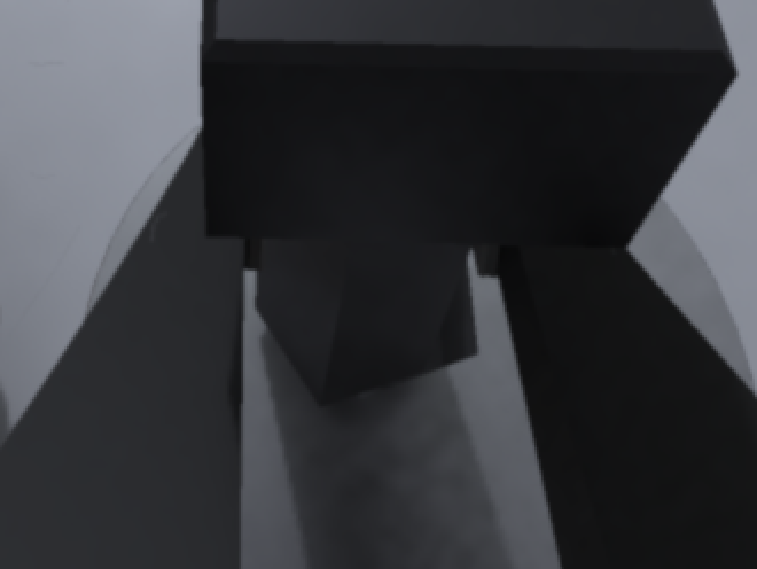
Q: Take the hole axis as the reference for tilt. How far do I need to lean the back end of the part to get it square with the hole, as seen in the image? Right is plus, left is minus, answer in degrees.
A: -3°

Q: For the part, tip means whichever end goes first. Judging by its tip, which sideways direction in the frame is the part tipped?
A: Left

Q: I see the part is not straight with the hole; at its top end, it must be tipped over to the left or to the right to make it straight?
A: It must be tipped to the left.

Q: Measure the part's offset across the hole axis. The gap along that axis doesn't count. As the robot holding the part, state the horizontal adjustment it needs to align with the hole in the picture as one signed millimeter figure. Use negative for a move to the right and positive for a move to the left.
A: -5.9 mm

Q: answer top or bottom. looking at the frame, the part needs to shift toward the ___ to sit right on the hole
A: top

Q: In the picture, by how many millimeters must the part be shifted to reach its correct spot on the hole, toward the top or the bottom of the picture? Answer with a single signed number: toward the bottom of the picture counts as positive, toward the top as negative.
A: -3.6 mm

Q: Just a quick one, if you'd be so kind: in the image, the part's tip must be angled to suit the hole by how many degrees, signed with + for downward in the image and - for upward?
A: -5°
